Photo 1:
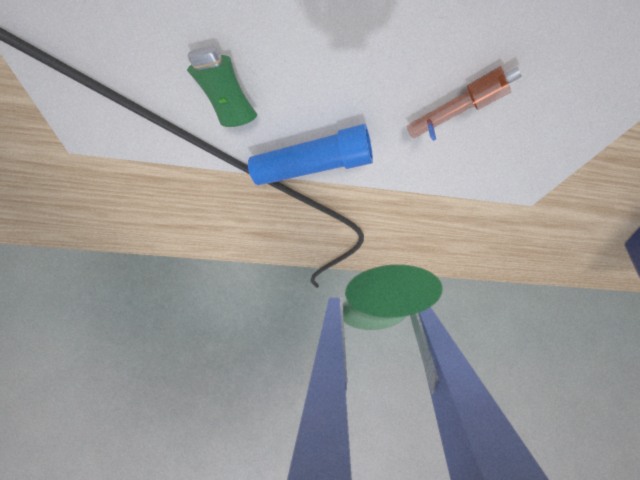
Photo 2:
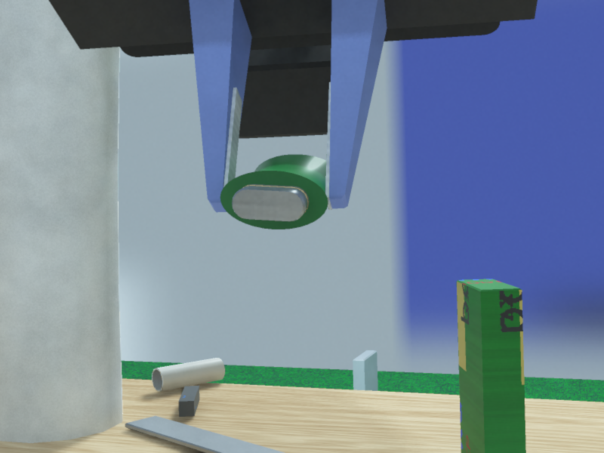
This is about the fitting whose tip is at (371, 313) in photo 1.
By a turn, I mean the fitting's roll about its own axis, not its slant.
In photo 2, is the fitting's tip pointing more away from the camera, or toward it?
Toward
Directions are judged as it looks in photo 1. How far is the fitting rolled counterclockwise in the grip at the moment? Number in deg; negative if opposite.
5
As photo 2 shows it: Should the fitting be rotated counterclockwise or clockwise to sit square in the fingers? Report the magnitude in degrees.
Counterclockwise, 5°
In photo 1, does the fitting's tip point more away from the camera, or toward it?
Away
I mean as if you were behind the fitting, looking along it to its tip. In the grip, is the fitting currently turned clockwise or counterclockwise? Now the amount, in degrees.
Counterclockwise, 5°
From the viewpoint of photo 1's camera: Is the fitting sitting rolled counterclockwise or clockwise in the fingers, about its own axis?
Counterclockwise
